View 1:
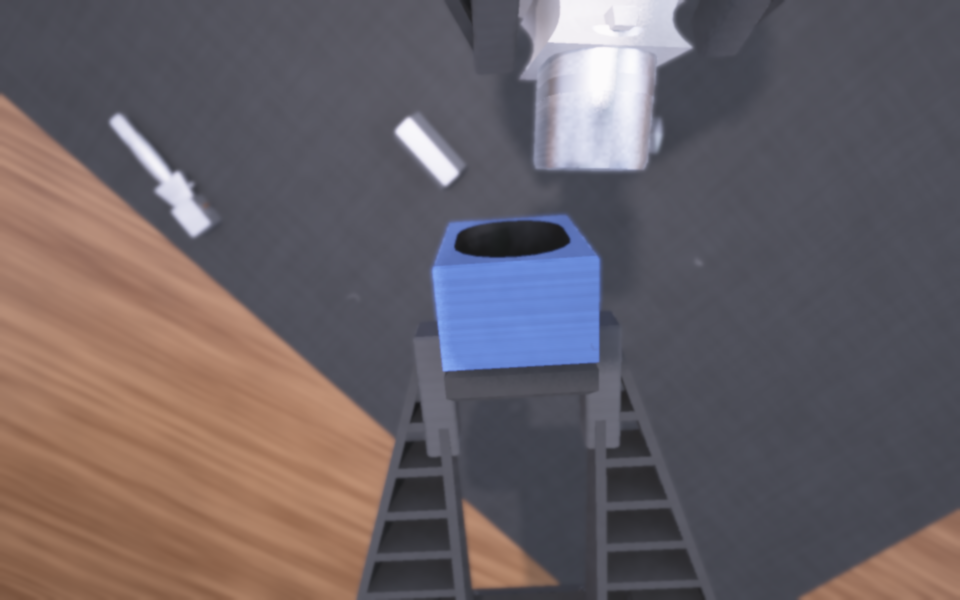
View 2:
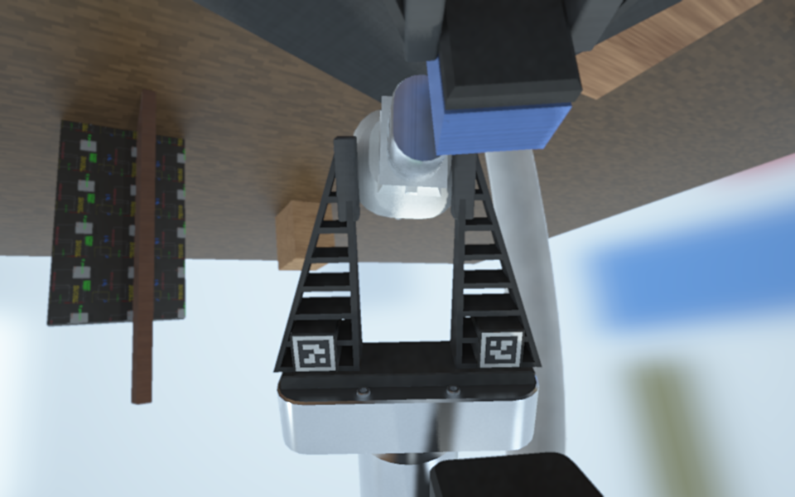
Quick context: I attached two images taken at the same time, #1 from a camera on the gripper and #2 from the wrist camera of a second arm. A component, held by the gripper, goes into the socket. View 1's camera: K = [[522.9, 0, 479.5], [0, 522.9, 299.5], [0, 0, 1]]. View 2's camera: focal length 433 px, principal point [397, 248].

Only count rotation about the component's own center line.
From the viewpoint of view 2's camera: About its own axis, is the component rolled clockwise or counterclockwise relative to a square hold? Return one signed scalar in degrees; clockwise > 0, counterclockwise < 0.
2.5

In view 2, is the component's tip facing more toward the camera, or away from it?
Toward

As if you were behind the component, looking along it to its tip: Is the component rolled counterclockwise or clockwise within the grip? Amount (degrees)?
2.5 deg counterclockwise
